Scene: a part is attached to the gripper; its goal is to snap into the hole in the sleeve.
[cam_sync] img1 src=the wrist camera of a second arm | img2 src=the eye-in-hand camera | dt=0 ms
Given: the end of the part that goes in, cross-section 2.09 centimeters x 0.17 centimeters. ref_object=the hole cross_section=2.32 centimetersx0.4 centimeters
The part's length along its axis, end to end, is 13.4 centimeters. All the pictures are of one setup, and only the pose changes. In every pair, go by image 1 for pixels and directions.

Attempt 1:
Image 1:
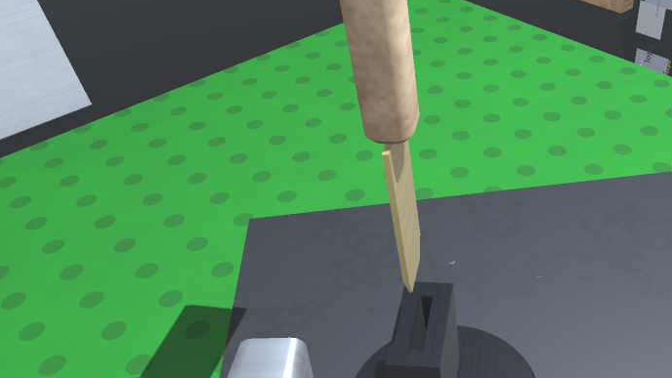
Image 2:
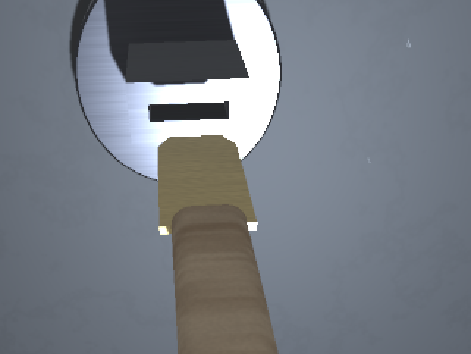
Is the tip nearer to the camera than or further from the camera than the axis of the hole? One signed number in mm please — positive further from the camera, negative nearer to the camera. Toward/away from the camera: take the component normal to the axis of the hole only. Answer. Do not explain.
1

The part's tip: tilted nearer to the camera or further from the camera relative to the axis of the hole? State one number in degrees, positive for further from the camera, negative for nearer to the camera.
-0.2
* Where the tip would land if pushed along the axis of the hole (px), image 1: (421, 319)

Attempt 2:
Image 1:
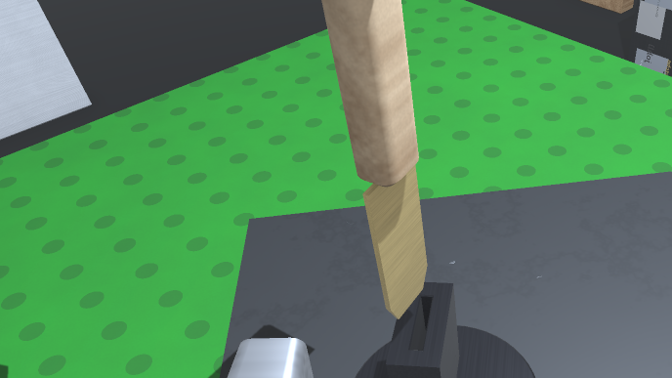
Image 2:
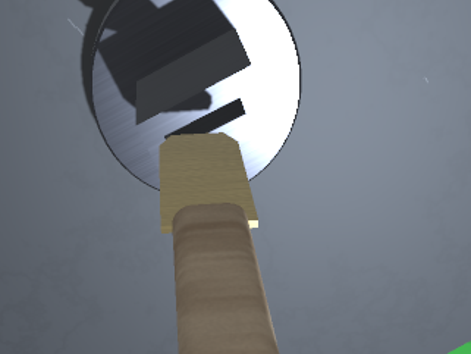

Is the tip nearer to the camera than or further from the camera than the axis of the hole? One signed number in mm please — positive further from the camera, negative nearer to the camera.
-1

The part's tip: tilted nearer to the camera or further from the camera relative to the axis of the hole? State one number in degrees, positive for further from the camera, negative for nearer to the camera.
0.9
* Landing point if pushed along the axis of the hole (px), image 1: (413, 326)

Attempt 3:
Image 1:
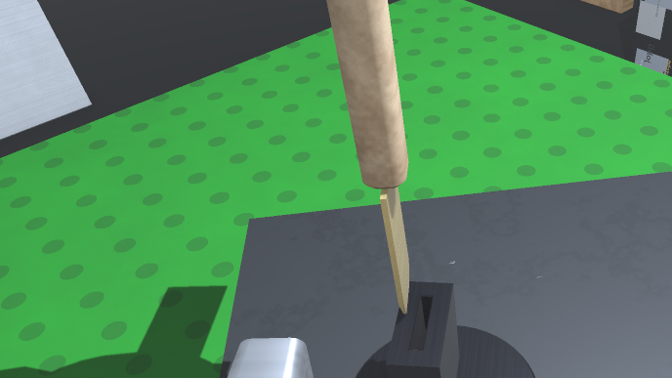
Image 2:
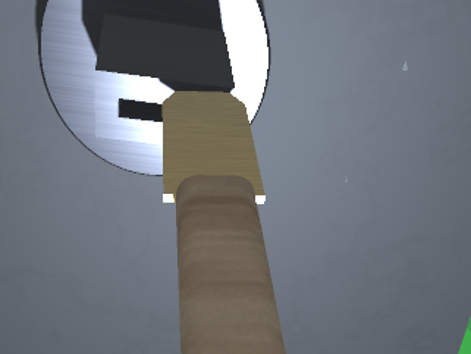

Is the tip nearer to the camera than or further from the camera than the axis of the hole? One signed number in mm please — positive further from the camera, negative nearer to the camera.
11

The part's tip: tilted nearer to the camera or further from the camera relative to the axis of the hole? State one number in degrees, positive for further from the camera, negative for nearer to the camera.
0.0
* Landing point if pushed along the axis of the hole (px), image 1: (406, 299)

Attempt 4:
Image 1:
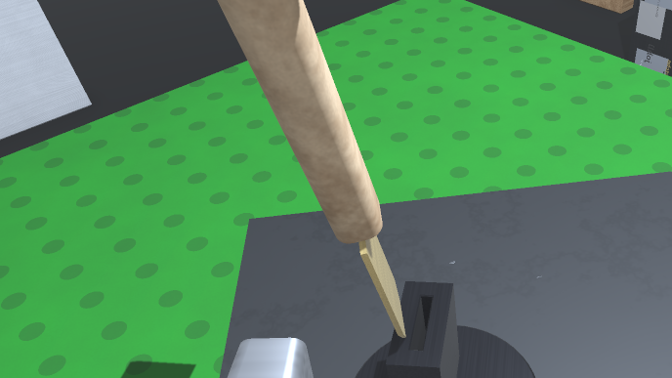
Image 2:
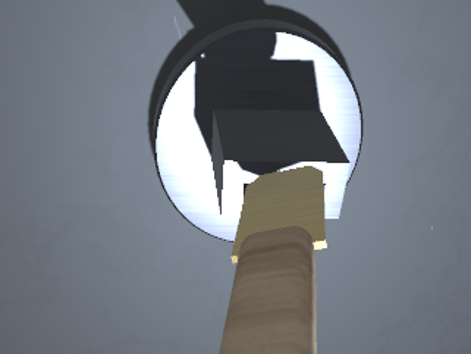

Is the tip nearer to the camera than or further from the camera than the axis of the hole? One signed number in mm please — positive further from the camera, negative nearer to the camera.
1

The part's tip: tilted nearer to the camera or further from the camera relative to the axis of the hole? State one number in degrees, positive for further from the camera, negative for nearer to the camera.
9.9
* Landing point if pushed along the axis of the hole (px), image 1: (402, 321)
